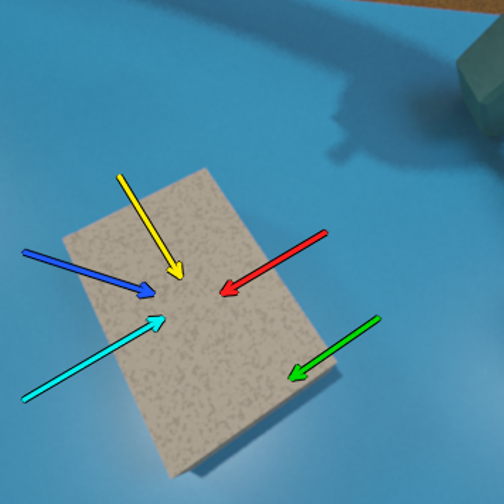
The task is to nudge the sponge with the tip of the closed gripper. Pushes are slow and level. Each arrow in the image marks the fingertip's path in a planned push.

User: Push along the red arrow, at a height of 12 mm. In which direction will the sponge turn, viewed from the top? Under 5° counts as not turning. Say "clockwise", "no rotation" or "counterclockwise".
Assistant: no rotation
